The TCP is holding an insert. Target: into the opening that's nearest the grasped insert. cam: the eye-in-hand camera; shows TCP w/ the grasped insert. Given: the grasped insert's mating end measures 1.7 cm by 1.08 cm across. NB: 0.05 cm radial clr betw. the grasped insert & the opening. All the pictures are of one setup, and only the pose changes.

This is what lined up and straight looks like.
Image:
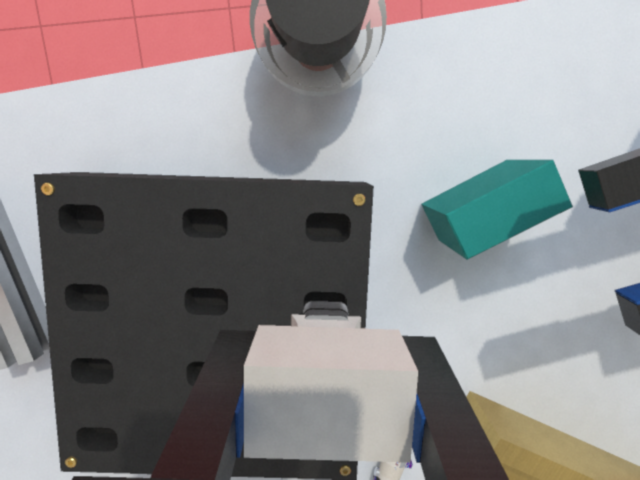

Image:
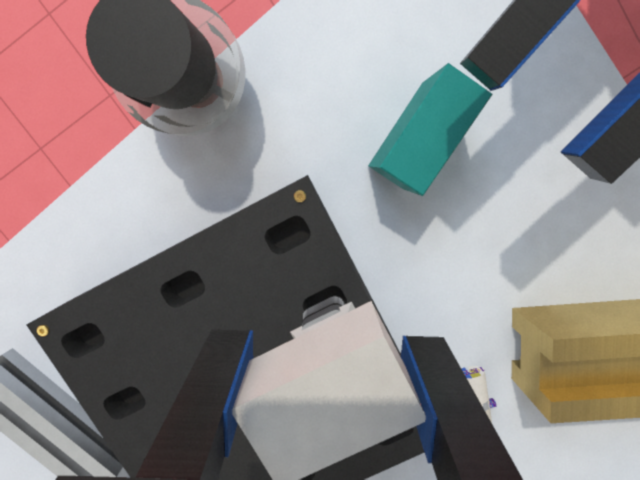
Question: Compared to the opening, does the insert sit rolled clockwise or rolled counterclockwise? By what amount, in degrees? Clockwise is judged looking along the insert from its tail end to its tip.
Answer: 0°
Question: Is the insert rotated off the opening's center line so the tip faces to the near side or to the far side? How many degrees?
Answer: 0°
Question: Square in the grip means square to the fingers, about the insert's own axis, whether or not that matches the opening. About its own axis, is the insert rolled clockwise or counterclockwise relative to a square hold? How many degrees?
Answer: Counterclockwise, 29°
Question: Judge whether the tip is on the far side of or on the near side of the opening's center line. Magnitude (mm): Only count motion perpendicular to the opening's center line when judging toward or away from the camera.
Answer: Far side, 0.4 mm
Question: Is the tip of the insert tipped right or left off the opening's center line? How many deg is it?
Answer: 0°
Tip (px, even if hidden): (325, 314)

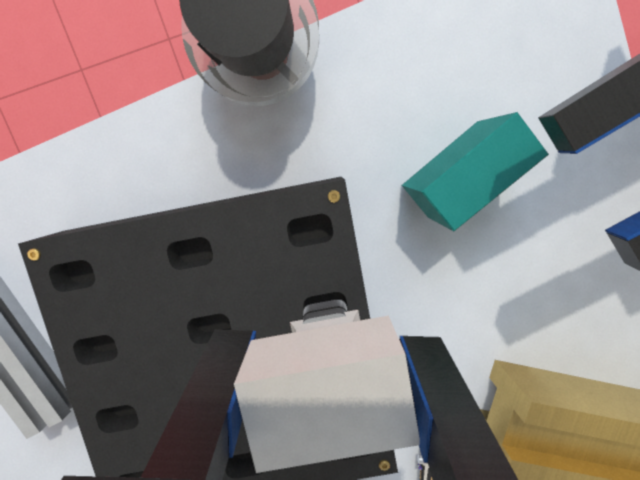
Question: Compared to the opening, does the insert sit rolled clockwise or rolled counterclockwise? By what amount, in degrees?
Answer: 0°
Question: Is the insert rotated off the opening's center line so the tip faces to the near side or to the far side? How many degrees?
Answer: 0°
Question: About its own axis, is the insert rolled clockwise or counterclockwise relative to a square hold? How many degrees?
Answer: Counterclockwise, 13°
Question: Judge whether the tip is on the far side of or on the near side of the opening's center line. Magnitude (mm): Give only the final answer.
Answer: Near side, 0.3 mm
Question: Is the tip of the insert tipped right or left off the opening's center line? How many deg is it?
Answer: 0°
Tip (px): (325, 314)
